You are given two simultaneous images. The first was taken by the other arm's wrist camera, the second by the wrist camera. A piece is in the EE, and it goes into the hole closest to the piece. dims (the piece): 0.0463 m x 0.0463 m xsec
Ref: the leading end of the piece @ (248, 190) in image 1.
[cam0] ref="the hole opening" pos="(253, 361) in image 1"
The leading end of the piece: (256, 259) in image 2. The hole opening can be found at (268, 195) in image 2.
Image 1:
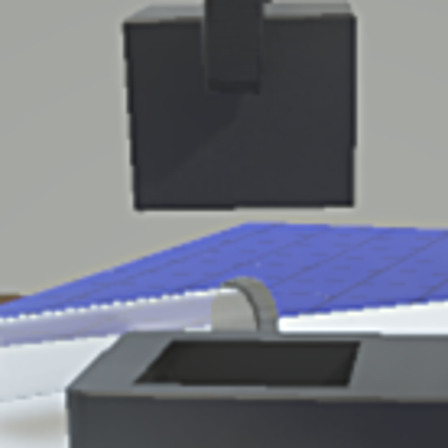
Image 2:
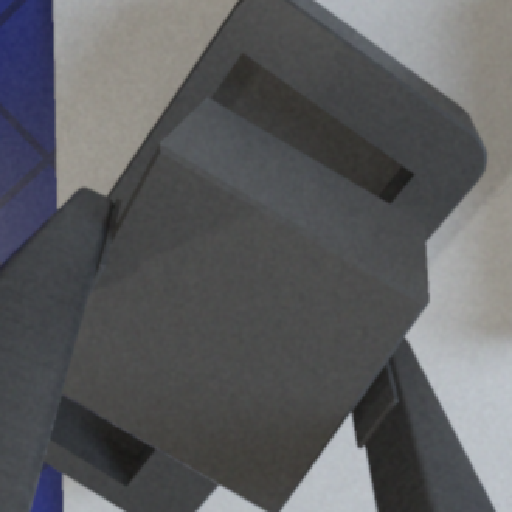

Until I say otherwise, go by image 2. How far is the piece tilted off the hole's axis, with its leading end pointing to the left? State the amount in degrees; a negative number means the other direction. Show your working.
Leading end at (256, 259)
30 mm back along its center line: (229, 322)
If it were straight, that would be at (240, 330)
The difference has a component of 12.7 px to the left
At about 6.1 px/mm, that's 12.7 / 6.1 = 2.1 mm
Its back end leans asin(2.1 / 30) = 4° that way, so its leading end points to the right
=> -4
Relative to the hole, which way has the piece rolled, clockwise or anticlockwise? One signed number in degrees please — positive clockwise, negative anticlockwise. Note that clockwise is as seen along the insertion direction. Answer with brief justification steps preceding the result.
Across its leading end, its midline runs from (155, 201) to (355, 317)
Matched to the hole, that would run from (161, 192) to (349, 326)
So it's rolled about 6° anticlockwise
=> -6
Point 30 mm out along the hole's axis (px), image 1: (251, 231)
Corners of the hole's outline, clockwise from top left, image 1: (172, 338), (361, 341), (348, 388), (131, 384)
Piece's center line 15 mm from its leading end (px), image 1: (246, 121)
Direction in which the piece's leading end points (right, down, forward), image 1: [0.02, 0.92, 0.39]
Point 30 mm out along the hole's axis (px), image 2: (258, 244)
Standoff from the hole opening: 39.2 mm
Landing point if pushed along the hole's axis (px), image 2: (270, 193)
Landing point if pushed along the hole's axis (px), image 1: (251, 361)
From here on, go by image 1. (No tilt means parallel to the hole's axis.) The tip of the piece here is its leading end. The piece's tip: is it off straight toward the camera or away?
Away, by 4°.
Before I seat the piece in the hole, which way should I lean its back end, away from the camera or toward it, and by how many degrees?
Away from the camera, by 4 degrees.
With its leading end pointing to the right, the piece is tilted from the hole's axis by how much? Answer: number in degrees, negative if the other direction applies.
+1
